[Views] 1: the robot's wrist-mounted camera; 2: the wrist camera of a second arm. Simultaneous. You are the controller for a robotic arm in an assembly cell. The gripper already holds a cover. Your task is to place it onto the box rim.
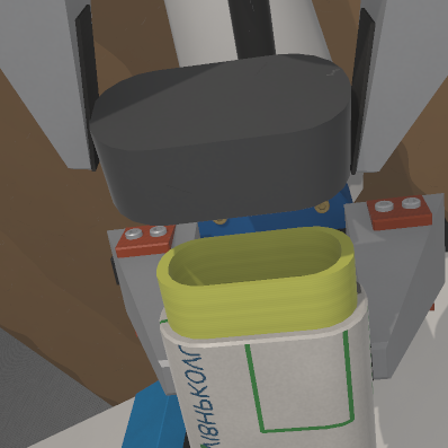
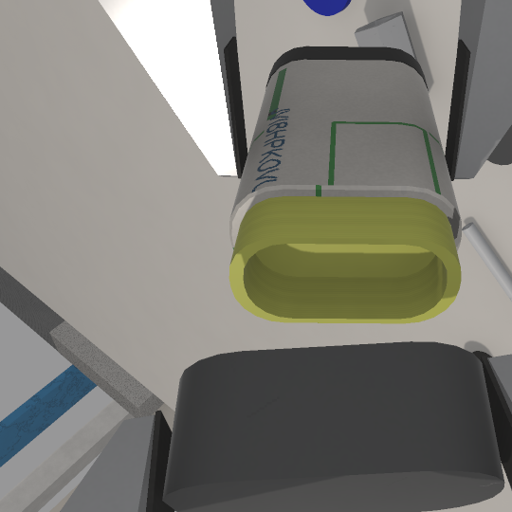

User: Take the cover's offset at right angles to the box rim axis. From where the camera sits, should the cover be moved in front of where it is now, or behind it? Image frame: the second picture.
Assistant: in front

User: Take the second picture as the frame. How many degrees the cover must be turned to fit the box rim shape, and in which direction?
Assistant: 3° clockwise

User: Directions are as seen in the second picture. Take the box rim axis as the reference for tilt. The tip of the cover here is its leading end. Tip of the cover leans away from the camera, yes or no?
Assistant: No

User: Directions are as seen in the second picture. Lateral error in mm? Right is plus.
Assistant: -1.9 mm

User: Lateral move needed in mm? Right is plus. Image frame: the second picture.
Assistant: 1.9 mm

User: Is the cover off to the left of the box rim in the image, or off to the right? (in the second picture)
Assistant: It's off to the left.

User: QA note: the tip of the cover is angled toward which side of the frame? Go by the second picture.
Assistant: Left

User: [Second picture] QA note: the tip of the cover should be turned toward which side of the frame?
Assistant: Right

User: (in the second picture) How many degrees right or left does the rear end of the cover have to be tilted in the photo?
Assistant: 3° left.

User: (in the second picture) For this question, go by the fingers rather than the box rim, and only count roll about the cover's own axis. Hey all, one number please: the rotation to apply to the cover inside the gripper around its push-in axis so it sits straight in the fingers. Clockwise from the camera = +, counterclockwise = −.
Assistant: 2°

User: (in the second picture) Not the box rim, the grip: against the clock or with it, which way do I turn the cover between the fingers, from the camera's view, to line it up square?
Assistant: with
